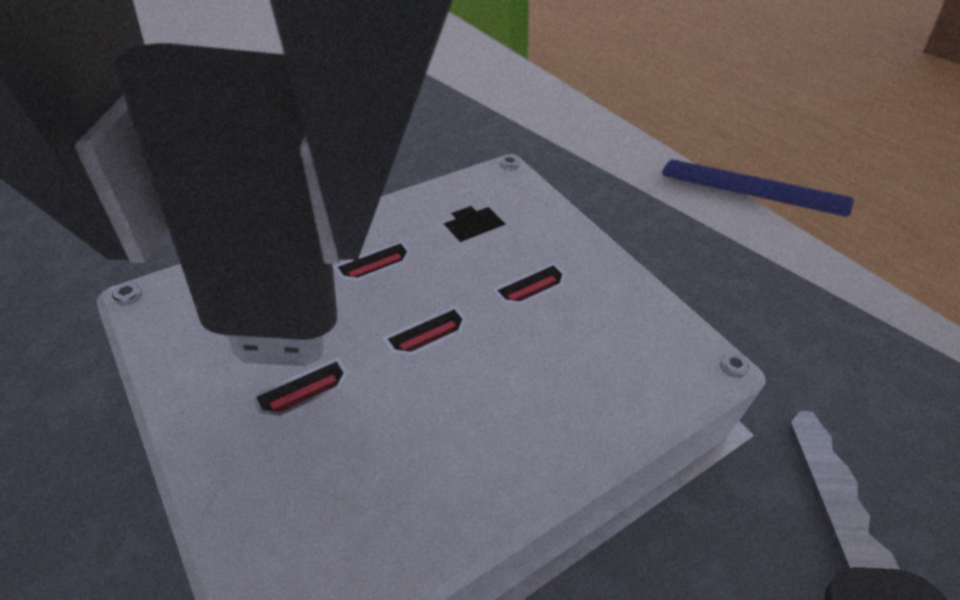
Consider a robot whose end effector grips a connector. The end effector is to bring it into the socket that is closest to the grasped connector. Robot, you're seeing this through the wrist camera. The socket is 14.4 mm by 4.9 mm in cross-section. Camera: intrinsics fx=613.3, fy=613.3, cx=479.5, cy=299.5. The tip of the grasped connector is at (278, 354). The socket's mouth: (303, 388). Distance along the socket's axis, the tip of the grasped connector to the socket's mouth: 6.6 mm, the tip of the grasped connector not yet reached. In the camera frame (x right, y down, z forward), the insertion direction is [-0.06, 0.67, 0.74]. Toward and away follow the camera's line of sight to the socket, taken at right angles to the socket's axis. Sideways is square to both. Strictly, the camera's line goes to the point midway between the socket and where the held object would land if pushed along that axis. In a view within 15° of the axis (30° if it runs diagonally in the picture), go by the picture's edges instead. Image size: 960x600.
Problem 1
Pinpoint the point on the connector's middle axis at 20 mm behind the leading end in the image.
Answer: (258, 265)
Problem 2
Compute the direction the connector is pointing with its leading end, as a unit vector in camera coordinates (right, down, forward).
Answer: [-0.10, 0.68, 0.72]
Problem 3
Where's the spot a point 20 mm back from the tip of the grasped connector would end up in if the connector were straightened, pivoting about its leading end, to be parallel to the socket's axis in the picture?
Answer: (252, 266)
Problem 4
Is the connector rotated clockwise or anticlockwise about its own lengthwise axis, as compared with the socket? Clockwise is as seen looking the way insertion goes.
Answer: clockwise
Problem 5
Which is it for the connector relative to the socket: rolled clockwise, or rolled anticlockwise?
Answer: clockwise
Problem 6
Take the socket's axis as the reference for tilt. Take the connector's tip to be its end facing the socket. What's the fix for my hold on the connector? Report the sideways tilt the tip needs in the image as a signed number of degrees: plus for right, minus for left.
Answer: 2°
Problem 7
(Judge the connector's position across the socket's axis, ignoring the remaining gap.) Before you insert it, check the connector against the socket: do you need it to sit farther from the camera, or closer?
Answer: Closer
